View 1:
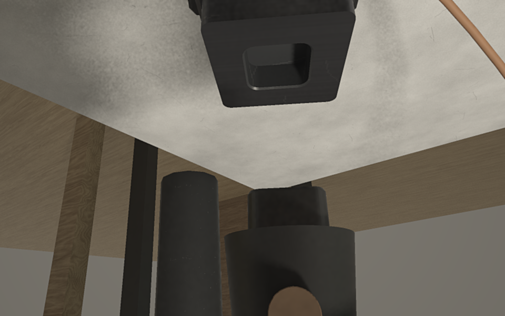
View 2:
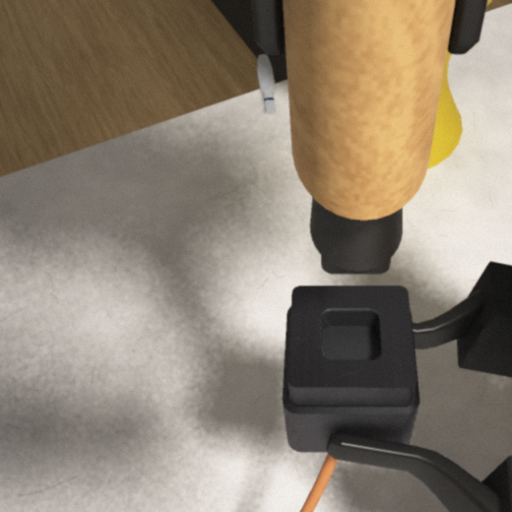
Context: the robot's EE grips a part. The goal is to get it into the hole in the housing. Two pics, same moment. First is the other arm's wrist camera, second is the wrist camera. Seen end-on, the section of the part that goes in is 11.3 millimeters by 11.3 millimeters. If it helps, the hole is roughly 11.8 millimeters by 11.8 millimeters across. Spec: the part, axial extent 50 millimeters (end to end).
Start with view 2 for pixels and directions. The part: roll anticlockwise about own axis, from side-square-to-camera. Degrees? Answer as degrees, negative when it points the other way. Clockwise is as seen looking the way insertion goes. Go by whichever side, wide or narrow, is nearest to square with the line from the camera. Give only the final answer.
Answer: 3
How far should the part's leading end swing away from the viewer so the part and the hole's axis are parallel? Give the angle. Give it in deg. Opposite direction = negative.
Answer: 0
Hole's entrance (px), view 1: [278, 68]
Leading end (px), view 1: [286, 198]
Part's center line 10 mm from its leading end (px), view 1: [290, 265]
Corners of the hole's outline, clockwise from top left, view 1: [243, 48], [312, 43], [308, 85], [249, 89]
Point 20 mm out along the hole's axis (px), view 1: [284, 168]
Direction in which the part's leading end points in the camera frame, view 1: [-0.02, -0.91, 0.41]
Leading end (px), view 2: [355, 249]
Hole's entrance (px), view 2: [351, 333]
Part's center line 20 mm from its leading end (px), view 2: [359, 155]
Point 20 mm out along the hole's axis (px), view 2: [354, 269]
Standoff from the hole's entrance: 25 mm
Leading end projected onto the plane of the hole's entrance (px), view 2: [351, 333]
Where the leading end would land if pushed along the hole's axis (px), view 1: [278, 68]
